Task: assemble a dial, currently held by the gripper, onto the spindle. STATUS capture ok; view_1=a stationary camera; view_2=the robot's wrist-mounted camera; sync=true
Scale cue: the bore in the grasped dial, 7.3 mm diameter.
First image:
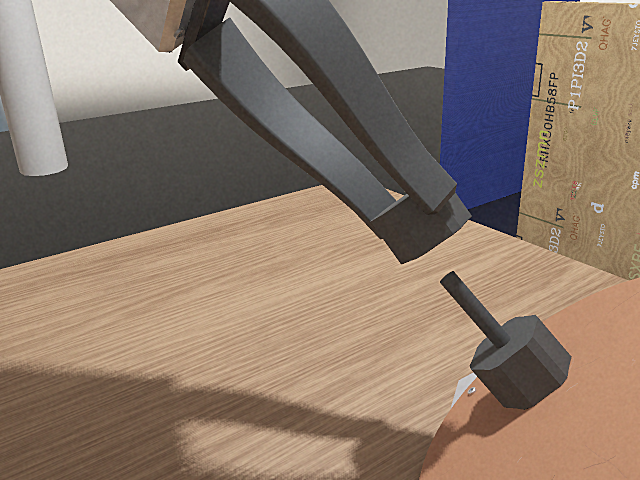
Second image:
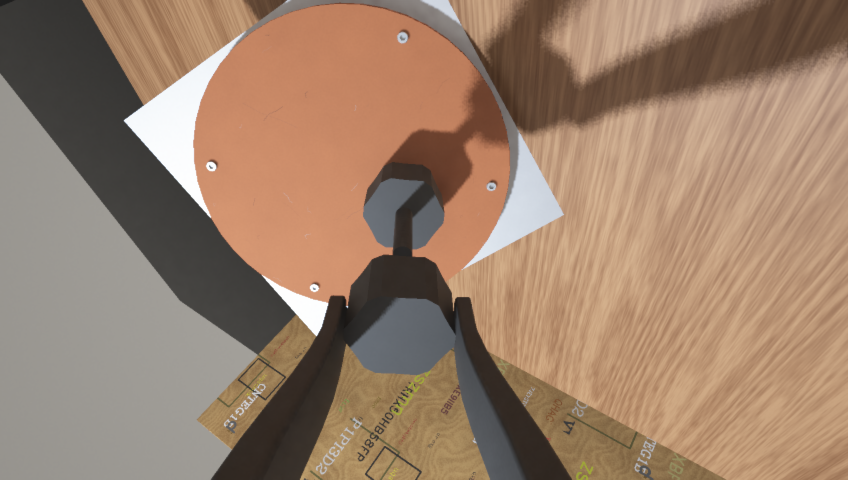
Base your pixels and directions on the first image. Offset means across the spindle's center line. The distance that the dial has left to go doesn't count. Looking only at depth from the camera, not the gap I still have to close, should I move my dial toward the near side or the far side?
Toward the near side.
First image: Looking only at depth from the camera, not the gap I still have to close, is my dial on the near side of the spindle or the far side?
It's on the far side.
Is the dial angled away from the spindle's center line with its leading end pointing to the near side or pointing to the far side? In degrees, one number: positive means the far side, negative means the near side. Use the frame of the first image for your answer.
-3.3
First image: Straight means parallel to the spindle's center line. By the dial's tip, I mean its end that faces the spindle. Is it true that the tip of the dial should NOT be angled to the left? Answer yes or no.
yes
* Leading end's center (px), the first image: (435, 240)
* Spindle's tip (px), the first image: (446, 277)
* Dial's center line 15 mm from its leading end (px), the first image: (413, 209)
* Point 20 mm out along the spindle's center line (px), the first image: (413, 238)
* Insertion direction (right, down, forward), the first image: [0.66, 0.75, 0.08]
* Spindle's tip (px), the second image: (402, 255)
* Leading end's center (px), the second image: (401, 293)
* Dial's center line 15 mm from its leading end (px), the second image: (400, 324)
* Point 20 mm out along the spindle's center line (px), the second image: (401, 286)
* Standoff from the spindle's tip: 13 mm
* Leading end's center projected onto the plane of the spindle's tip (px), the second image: (401, 273)
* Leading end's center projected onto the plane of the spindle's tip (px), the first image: (457, 265)
